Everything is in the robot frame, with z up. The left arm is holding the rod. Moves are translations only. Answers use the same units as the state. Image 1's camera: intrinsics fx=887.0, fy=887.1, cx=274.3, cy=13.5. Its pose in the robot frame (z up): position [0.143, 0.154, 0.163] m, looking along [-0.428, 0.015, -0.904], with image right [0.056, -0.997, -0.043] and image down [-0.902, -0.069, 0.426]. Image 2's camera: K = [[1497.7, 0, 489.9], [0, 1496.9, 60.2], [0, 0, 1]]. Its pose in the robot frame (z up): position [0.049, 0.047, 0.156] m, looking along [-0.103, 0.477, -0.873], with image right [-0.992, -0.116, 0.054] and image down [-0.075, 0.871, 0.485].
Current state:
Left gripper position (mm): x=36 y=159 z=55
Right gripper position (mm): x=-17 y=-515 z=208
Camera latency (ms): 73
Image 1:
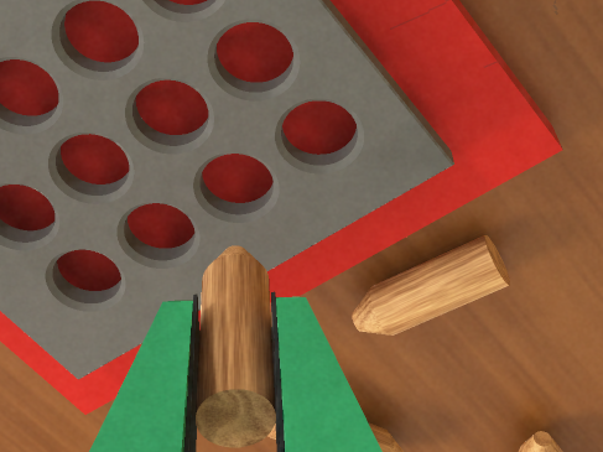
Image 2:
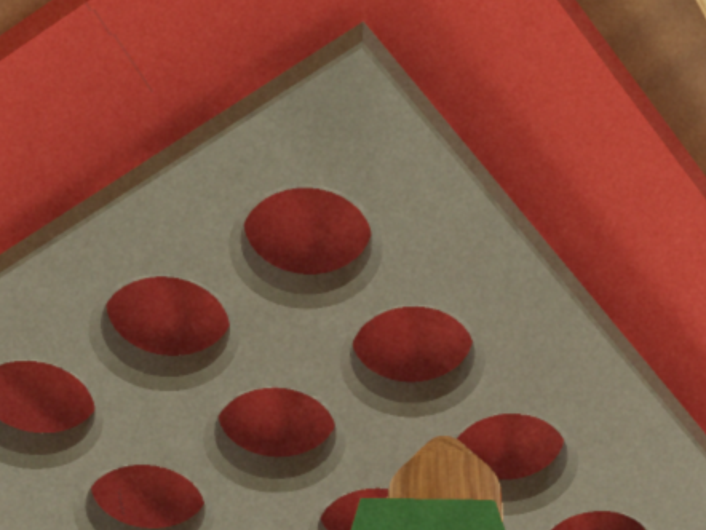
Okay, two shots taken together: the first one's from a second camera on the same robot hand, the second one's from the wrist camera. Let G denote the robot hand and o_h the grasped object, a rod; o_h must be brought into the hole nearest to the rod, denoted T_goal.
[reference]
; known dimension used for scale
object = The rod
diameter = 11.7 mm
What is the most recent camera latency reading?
73 ms
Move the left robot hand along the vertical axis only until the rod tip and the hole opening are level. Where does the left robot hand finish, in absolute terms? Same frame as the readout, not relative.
x=36 y=159 z=39
